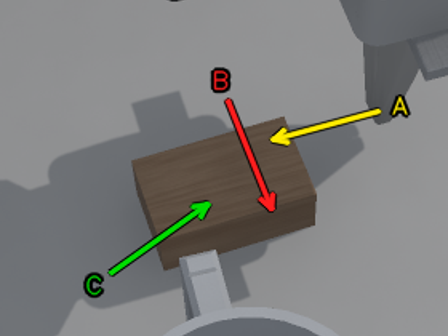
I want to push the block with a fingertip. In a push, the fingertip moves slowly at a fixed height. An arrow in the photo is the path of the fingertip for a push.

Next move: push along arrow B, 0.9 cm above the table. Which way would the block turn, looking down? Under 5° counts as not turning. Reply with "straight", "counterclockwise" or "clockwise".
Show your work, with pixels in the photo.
The push goes from (228, 101) to (271, 208).
In the photo, it goes mostly down.
The center of mass is at (224, 193).
The push's line passes right of the center of mass.
Pushing down, right of the center of mass, turns it clockwise.
Answer: clockwise
